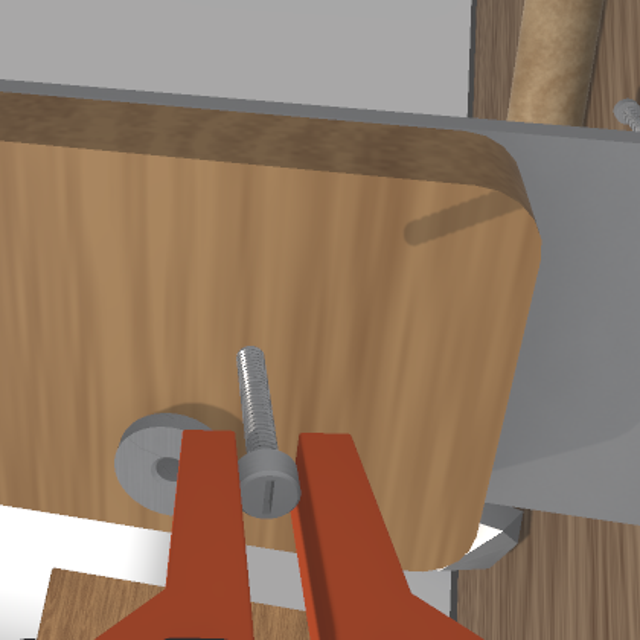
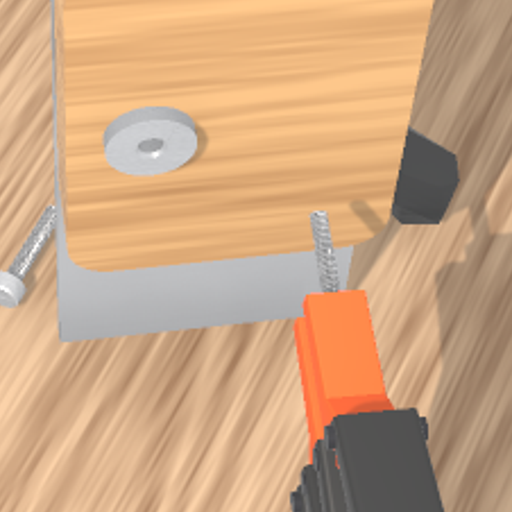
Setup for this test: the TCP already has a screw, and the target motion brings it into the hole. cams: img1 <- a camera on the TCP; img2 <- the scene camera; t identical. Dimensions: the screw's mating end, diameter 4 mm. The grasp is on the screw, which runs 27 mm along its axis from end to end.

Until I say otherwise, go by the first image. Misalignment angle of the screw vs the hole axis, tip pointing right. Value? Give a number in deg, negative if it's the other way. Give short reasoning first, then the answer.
Tip at (250, 356)
20 mm back along its center line: (262, 455)
If it were straight, that would be at (229, 451)
The difference has a component of 33.2 px right
At about 8.29 px/mm, that's 33.2 / 8.29 = 4.0 mm
Its rear end leans asin(4.0 / 20) = 12° that way, so its tip points left
=> -12

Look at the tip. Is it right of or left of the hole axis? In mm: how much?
Right, 7.4 mm

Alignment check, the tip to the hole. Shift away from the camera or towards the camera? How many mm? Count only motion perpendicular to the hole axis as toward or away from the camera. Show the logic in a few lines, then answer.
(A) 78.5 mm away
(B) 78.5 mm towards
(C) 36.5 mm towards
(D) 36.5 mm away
The first image: tip at (250, 356), hole at (170, 472)
The second image: tip at (318, 213), hole at (151, 148)
Let g be the gap along the axis, d the offset away from the first image's camera, and s the offset to the right in the first image
s ≈ 7.4 mm
In the first image it looks -18.4 mm out along the axis: 0.69 g + 0.72 d - 0.02 s = -18.4
In the second image it looks 19.8 mm out along the axis: 0.81 g - 0.17 d + 0.56 s = 19.8
Solving: g = 11.7 mm, d = -36.5 mm
=> D

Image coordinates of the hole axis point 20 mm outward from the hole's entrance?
(144, 562)

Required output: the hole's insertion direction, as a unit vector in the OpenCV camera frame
[0.20, -0.46, 0.87]

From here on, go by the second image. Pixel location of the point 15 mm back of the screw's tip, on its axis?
(329, 279)

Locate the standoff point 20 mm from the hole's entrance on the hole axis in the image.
(164, 226)

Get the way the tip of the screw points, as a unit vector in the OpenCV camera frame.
[-0.11, -0.86, 0.50]

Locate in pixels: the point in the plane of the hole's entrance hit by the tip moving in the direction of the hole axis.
(307, 168)

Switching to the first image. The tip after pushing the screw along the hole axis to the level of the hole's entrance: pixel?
(259, 311)

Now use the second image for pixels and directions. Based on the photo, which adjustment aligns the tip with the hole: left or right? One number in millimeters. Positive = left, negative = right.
32.1

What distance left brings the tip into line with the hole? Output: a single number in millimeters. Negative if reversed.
32.1

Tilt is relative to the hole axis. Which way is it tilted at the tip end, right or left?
right
